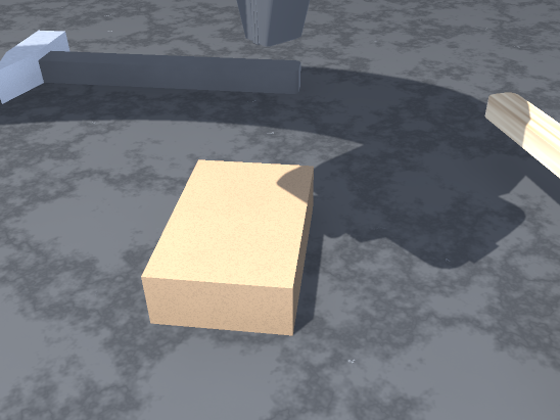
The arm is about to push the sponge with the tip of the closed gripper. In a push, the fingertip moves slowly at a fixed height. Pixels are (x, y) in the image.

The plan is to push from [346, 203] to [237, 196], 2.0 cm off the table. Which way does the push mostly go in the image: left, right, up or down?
left

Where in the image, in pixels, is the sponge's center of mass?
[240, 237]

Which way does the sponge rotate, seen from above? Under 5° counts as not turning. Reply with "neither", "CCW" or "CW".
CCW
